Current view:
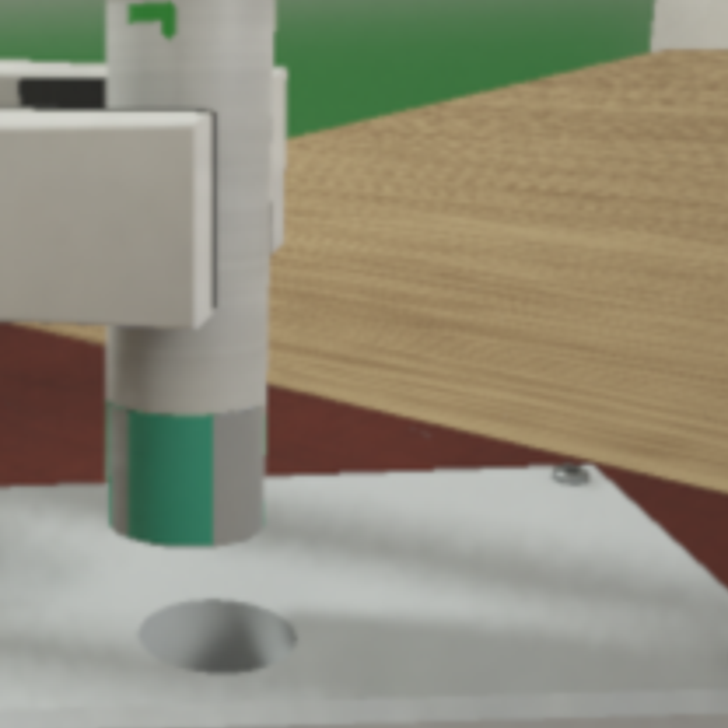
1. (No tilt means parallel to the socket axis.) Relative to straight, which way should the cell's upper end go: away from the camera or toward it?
Its upper end should go toward the camera.
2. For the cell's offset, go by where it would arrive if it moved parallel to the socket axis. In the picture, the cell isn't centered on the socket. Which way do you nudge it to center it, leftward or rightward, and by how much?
Rightward, 3 mm
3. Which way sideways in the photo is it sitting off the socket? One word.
left
